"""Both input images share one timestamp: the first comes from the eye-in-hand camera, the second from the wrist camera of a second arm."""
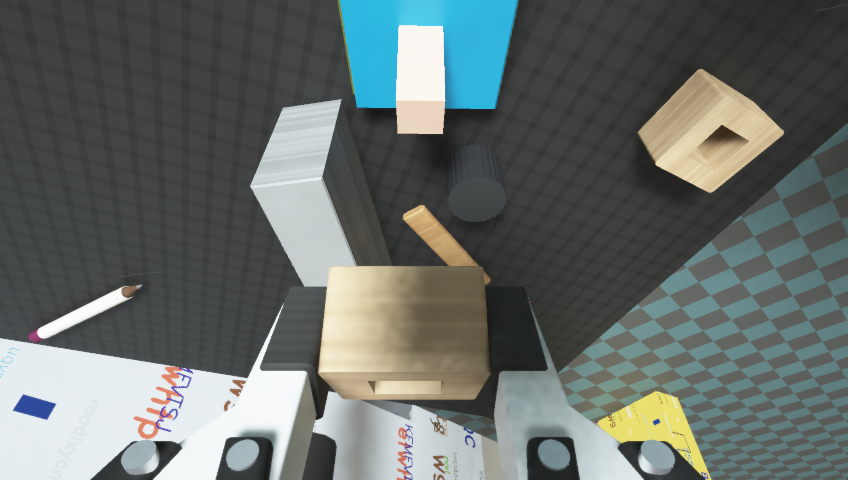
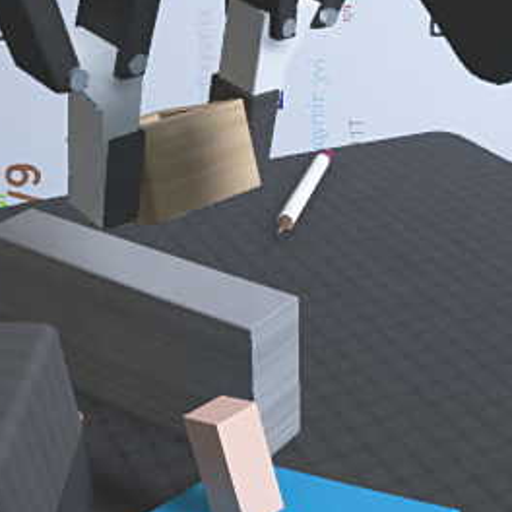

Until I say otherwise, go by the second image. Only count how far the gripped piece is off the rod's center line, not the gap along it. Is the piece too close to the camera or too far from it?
Too far
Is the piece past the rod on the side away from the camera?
Yes
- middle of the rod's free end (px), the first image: (420, 117)
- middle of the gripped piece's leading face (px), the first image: (408, 293)
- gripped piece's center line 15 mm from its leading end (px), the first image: (407, 356)
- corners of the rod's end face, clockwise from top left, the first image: (395, 100), (445, 100), (442, 133), (397, 133)
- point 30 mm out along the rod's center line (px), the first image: (420, 205)
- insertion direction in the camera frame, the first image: [0.00, -0.88, 0.47]
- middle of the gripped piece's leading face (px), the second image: (172, 204)
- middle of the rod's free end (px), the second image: (219, 409)
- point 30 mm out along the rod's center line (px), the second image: (190, 301)
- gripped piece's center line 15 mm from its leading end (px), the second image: (159, 145)
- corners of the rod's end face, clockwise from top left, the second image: (183, 416), (221, 395), (255, 402), (216, 424)
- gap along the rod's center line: 54.3 mm
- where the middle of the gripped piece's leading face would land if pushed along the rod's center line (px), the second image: (224, 405)
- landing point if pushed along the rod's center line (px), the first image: (411, 120)
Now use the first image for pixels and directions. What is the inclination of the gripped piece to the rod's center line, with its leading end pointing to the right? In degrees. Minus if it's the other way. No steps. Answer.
0
